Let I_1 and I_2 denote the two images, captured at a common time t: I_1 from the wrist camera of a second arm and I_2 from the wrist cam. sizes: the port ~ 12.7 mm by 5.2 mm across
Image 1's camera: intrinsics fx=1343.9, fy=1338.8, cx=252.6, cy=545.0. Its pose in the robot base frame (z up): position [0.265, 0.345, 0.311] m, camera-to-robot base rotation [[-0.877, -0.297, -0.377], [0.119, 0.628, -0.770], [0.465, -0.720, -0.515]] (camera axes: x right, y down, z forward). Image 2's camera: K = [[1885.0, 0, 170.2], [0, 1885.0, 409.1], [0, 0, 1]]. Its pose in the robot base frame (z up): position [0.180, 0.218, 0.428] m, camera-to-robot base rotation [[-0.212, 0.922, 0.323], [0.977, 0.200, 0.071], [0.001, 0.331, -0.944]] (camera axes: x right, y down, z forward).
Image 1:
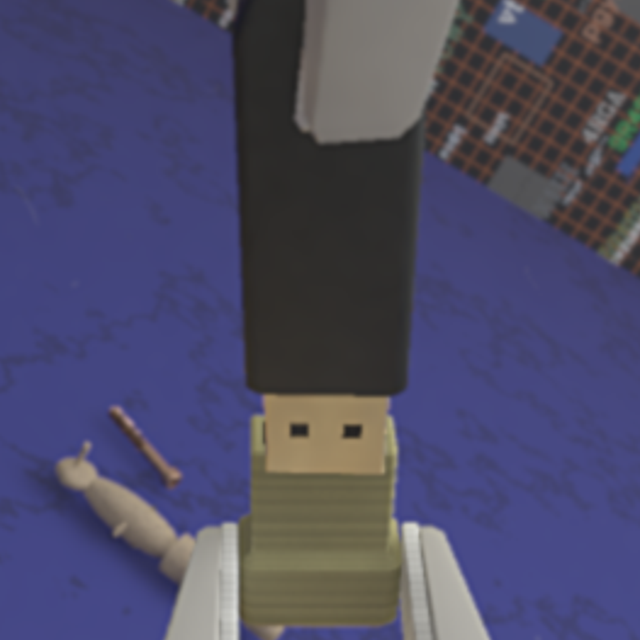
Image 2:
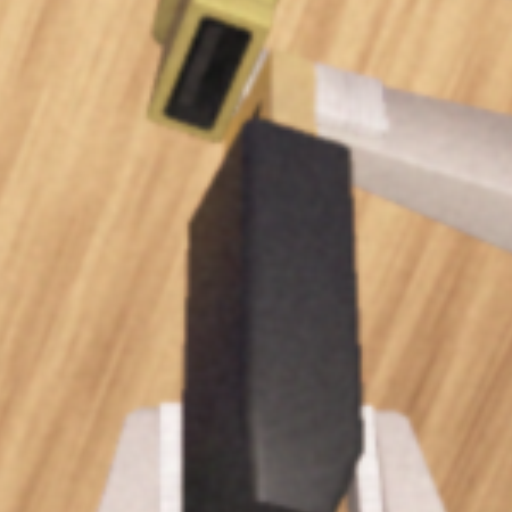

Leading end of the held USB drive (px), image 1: (325, 460)
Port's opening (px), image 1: (322, 432)
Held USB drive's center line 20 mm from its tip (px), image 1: (327, 295)
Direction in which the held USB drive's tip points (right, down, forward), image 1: [0.03, 0.72, 0.69]
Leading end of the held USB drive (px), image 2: (268, 99)
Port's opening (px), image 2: (206, 74)
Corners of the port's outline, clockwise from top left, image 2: (202, 12), (255, 31), (211, 133), (160, 116)
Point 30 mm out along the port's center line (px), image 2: (163, 287)
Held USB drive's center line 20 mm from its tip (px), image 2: (268, 248)
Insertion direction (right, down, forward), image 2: [0.13, -0.71, 0.69]
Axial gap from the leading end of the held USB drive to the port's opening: 0.5 mm
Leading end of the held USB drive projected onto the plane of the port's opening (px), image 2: (268, 96)
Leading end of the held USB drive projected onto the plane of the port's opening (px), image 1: (325, 464)

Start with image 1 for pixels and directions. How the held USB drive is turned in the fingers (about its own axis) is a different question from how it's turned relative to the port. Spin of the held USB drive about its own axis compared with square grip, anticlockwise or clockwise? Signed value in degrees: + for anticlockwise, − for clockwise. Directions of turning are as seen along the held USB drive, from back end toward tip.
-21

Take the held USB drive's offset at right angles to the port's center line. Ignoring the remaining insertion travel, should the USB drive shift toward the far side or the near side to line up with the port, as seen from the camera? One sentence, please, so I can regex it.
It should shift toward the far side.

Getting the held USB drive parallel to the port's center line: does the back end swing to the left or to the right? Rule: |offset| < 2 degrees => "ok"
ok

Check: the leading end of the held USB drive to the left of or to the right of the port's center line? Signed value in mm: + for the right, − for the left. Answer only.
+0.4

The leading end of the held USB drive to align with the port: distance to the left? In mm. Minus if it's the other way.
+0.4

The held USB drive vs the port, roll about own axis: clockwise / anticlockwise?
Clockwise

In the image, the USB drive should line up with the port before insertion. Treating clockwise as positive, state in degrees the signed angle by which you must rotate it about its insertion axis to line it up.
-4°

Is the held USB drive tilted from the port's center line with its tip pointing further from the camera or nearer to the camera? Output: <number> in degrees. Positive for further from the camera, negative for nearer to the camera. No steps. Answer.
+7

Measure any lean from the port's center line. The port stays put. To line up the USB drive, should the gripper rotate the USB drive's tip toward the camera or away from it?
Rotate the tip 7° toward the camera.
